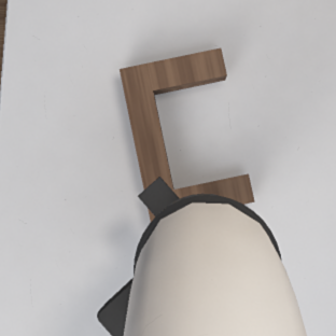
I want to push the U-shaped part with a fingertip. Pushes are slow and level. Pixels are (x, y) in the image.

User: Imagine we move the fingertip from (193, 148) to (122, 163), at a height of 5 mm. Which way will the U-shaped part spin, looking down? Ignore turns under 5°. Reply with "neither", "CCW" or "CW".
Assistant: CW
